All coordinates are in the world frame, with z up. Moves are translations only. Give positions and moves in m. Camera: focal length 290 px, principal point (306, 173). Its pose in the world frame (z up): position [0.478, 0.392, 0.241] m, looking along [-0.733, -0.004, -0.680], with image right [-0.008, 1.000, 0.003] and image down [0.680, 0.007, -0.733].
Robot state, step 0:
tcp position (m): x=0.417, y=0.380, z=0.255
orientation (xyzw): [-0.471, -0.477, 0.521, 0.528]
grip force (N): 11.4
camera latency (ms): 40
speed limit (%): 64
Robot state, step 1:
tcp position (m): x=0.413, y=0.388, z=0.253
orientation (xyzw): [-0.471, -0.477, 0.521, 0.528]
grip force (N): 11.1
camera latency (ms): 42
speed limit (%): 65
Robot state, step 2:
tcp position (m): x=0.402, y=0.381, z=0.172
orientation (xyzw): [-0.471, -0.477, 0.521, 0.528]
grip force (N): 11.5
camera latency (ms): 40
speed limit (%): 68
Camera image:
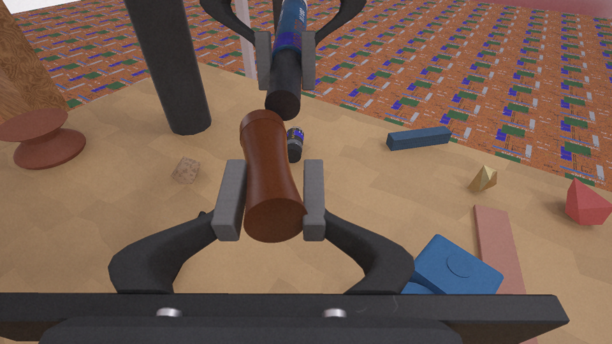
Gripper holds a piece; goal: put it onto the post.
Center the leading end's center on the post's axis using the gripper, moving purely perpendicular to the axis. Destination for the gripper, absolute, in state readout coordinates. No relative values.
x=0.402, y=0.390, z=0.182
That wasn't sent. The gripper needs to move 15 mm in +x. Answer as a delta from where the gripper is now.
x=0.015, y=0.000, z=0.000
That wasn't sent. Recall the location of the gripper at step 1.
x=0.413, y=0.388, z=0.253
